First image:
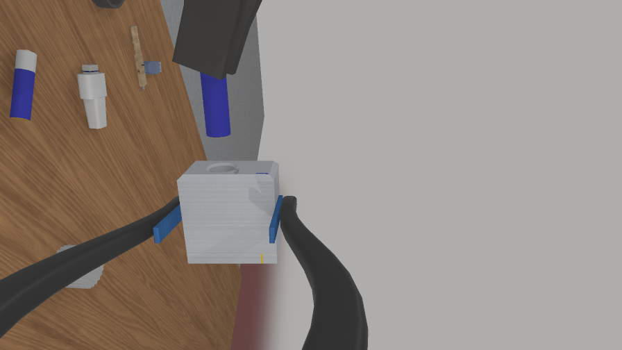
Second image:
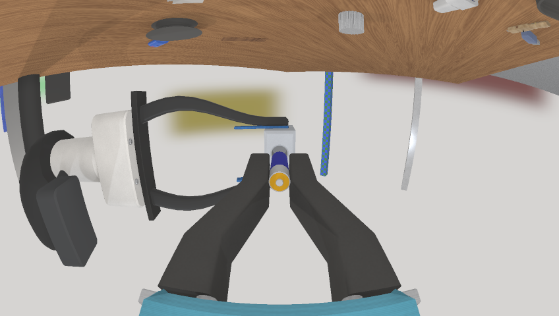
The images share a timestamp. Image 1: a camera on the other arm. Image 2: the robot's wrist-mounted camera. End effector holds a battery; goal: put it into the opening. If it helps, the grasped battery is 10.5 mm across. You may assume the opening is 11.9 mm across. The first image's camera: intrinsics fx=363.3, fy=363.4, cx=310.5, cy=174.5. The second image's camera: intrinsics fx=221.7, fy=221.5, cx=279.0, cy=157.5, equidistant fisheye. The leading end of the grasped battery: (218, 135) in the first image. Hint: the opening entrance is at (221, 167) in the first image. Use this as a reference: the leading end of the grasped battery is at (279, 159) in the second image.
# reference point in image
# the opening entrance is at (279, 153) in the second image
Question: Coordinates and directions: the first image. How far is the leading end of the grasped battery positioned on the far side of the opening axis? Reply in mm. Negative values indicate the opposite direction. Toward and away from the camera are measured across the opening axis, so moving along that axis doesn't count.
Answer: 0.0
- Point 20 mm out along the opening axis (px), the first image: (217, 124)
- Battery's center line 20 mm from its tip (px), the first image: (214, 88)
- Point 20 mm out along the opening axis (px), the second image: (279, 160)
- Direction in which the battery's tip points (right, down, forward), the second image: [0.00, -0.25, 0.97]
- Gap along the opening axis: 15.2 mm
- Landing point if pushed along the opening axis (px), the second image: (279, 153)
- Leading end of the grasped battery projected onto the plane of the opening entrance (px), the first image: (221, 167)
